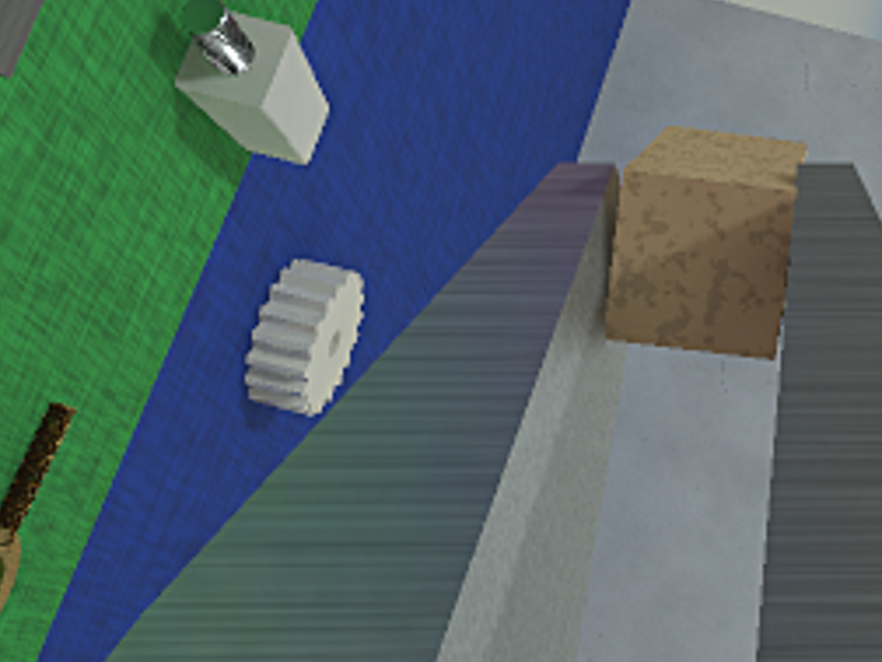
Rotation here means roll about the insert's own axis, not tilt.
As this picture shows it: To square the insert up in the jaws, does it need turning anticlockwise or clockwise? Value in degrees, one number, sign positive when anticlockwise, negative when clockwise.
7

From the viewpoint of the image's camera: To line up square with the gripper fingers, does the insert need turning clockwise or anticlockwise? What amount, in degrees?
7 degrees anticlockwise

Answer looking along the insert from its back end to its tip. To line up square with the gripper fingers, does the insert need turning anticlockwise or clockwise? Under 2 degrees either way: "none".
Anticlockwise

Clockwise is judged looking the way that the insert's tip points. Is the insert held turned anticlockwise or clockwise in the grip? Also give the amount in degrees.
7 degrees clockwise
